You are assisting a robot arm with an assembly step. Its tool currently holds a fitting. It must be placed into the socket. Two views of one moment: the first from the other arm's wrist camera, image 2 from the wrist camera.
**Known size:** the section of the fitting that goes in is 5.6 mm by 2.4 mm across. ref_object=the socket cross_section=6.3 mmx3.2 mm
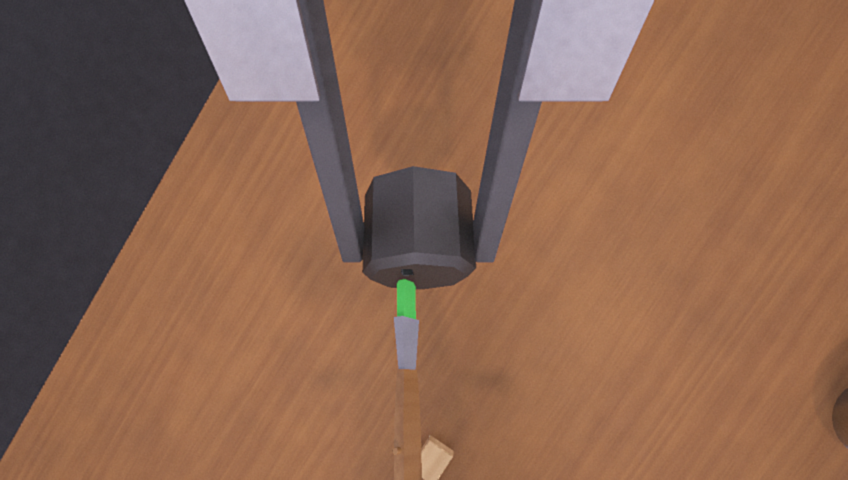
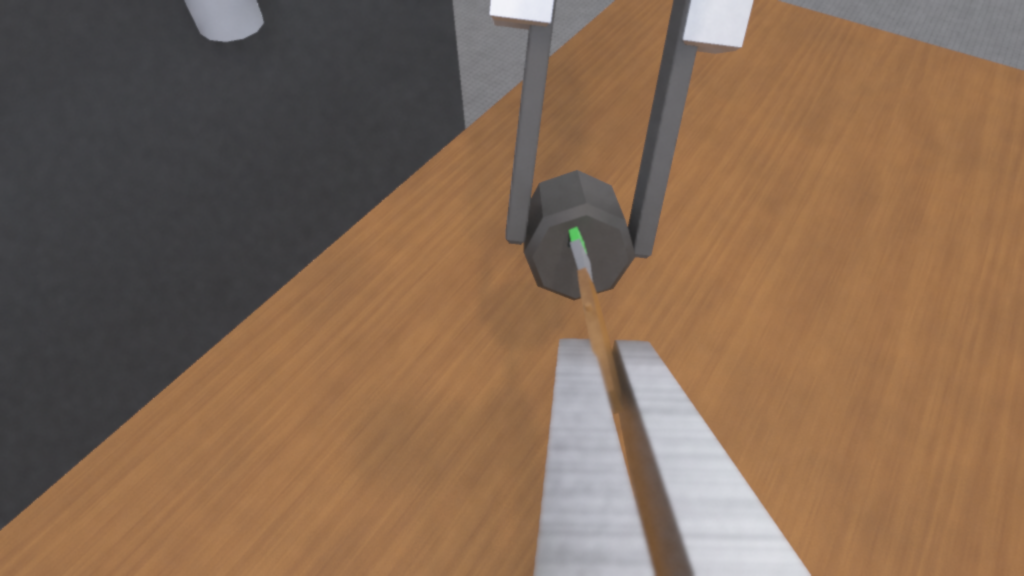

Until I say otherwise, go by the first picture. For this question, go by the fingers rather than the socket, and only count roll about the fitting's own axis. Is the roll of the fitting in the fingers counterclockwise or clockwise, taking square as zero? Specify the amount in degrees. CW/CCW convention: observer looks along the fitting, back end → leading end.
Counterclockwise, 28 deg
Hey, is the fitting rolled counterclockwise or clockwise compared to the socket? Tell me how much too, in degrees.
Counterclockwise, 28 deg
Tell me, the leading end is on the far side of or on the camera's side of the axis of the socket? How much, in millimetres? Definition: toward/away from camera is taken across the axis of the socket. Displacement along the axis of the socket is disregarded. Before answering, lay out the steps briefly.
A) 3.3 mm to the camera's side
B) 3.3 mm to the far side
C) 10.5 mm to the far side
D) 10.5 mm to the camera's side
The first picture: leading end at [406, 281], socket at [407, 272]
The second picture: leading end at [576, 234], socket at [573, 238]
Let g be the gap along the axis, d the offset away from the first picture's camera, and s the offset to the right in the first picture
s ≈ -0.3 mm
In the first picture it looks 2.6 mm out along the axis: 0.96 g + 0.27 d = 2.6
In the second picture it looks -1.0 mm out along the axis: 0.49 g + 0.81 d + 0.32 s = -1.0
Solving: g = 3.6 mm, d = -3.3 mm
Answer: A
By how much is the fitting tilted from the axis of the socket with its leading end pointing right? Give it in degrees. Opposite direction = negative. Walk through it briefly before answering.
Leading end at [406, 281]
30 mm back along its center line: [407, 398]
If it were straight, that would be at [407, 398]
The difference has a component of 0.4 px right
At about 4.0 px/mm, that's 0.4 / 4.0 = 0.1 mm
Its back end leans asin(0.1 / 30) = 0° that way
Answer: 0
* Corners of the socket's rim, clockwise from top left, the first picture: [400, 269], [411, 268], [413, 274], [402, 275]
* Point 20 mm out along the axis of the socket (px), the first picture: [407, 344]
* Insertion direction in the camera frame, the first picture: [-0.02, -0.93, 0.36]
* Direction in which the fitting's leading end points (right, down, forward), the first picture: [-0.02, -0.93, 0.36]
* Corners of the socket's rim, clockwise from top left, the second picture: [569, 228], [580, 229], [577, 247], [567, 247]
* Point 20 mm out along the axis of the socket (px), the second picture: [581, 274]
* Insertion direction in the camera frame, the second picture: [0.00, -0.56, 0.83]
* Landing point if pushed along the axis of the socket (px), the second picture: [574, 228]
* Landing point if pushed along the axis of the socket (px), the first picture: [406, 269]
